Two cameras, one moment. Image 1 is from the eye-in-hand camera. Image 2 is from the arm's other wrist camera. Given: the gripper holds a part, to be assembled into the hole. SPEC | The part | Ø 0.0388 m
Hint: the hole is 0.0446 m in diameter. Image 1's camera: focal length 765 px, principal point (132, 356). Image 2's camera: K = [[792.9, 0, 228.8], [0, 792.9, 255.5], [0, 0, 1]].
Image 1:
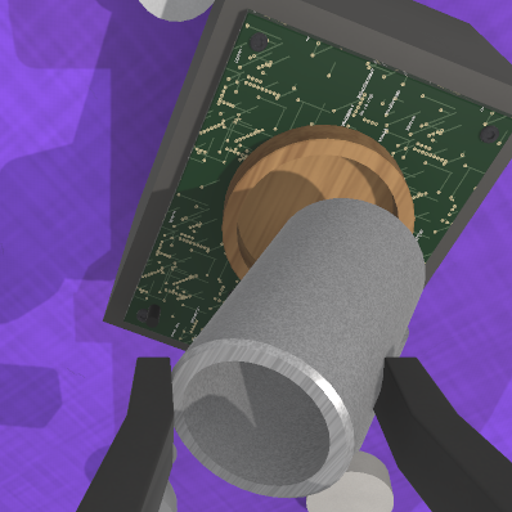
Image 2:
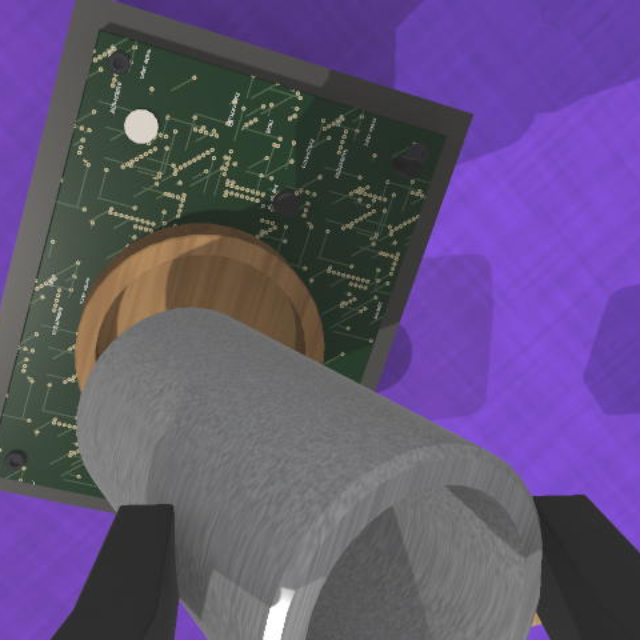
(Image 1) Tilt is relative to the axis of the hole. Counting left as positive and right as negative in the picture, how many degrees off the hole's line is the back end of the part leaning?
20°
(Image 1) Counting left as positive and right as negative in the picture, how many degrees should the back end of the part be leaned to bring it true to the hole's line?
-20°
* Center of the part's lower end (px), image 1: (345, 269)
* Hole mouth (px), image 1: (316, 231)
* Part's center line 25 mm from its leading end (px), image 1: (316, 318)
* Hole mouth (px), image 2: (202, 357)
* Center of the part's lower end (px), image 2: (180, 411)
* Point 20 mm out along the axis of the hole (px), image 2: (210, 395)
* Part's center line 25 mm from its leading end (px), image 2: (244, 465)
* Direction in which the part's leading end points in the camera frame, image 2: [-0.45, -0.17, 0.88]
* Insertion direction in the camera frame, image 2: [-0.11, -0.24, 0.96]
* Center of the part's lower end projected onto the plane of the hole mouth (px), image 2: (174, 363)
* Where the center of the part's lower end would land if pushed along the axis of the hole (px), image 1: (338, 229)
